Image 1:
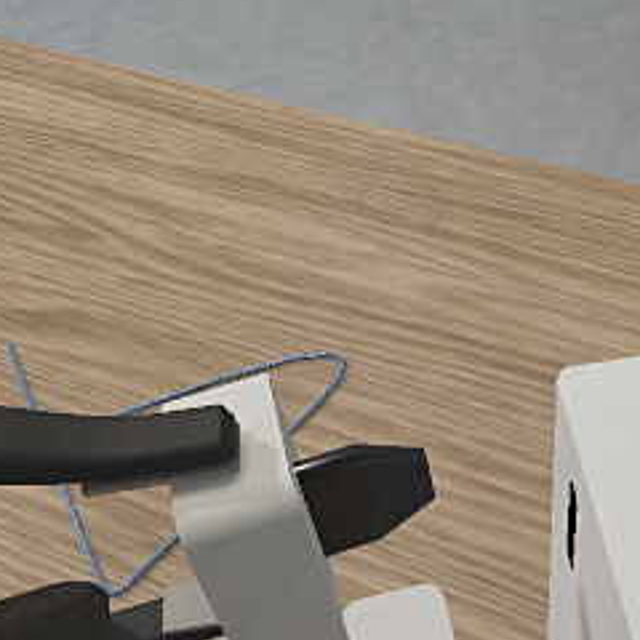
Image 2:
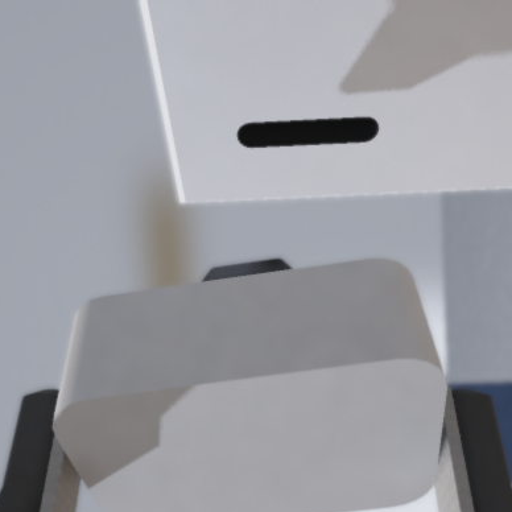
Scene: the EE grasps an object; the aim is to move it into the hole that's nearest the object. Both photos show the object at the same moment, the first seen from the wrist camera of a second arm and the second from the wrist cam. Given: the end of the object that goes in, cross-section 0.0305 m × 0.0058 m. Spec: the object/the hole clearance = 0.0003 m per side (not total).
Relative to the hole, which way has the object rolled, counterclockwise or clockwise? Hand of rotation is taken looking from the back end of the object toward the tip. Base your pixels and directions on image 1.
counterclockwise
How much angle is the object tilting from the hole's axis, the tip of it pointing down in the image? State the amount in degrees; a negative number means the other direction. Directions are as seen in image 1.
-9
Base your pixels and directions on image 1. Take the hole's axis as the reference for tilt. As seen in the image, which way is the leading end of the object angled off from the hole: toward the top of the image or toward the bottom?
top
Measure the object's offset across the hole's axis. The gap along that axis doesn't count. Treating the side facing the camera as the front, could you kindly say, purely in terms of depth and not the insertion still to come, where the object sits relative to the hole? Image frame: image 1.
In front of it
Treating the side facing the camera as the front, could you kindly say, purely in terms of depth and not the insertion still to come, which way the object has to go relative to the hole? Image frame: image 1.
Toward the back
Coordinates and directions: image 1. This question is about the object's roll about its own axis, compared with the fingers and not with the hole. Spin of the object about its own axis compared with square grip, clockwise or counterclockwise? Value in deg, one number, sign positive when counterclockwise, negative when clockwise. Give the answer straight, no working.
8
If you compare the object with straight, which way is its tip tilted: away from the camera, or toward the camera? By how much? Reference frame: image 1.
Away from the camera, 2 degrees
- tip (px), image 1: (429, 473)
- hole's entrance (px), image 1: (571, 526)
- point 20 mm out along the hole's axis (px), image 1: (483, 540)
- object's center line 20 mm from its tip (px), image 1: (341, 501)
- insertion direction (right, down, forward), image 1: [0.99, -0.14, 0.08]
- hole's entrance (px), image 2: (307, 132)
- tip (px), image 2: (247, 268)
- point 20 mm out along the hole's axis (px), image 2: (311, 194)
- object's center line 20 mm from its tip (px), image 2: (250, 333)
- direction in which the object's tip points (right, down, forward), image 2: [-0.05, -0.76, 0.65]
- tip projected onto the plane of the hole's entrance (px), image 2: (248, 174)
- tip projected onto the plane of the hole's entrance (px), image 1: (562, 452)
